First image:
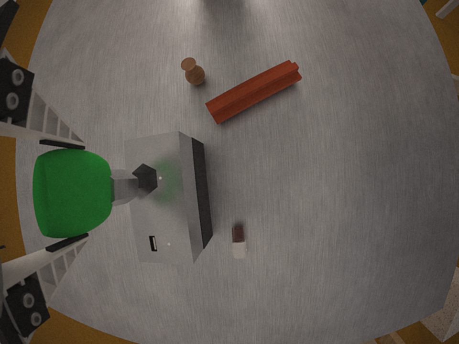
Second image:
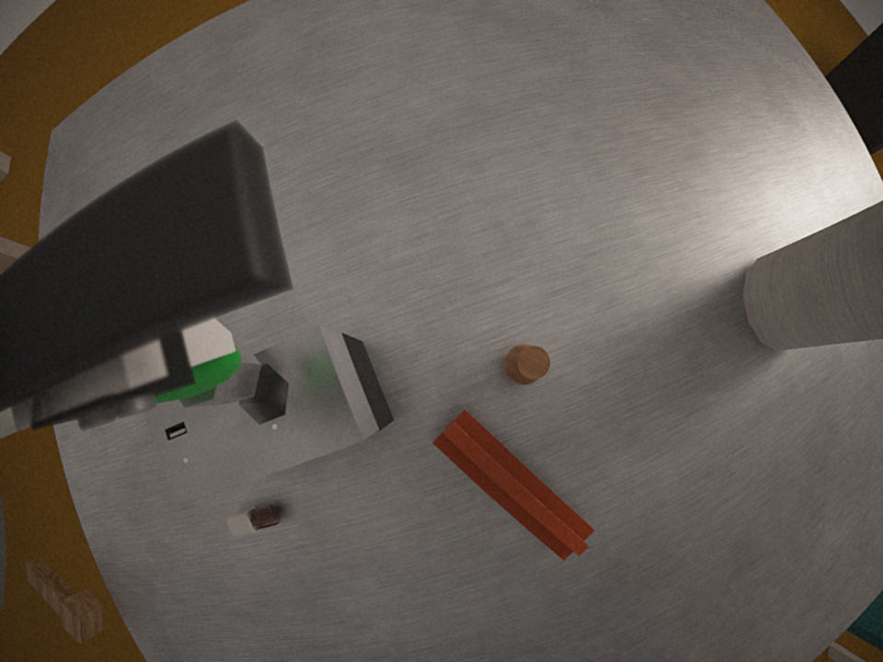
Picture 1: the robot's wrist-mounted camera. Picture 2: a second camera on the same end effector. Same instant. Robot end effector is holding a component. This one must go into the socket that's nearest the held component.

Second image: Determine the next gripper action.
Roll the component 6° anticlockwise, as seen from its rear end. Move the component 8.3 mm toward the bottom of the picture and 6.8 mm nearer to the camera. Then guide it straight in.
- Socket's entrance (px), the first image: (144, 179)
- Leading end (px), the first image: (126, 186)
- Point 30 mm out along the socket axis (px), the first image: (120, 181)
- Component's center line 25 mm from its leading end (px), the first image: (104, 189)
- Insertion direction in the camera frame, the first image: [0.12, 0.00, 0.99]
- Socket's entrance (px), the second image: (263, 394)
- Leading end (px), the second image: (236, 372)
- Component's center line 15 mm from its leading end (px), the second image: (214, 371)
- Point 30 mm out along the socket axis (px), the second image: (222, 396)
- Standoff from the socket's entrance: 9.2 mm
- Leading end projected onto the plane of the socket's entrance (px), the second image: (247, 373)
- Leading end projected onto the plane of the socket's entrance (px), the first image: (133, 185)
